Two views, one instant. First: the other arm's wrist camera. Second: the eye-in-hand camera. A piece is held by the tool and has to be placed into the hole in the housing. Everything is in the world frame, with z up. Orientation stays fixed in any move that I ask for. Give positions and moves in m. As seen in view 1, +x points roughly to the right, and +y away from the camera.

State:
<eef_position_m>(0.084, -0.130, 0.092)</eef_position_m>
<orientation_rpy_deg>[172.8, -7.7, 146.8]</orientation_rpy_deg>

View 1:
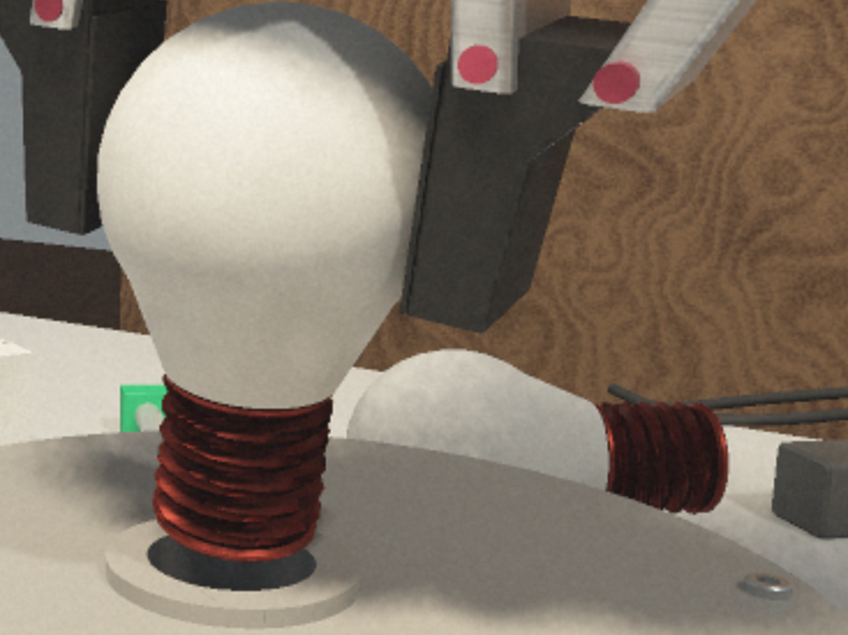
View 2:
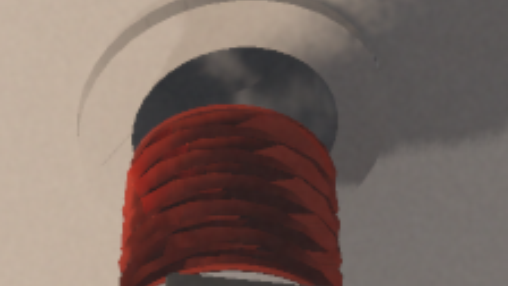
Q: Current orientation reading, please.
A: [172.8, -7.7, 146.8]
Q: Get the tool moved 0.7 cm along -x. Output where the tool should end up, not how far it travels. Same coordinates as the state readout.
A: (0.077, -0.130, 0.092)
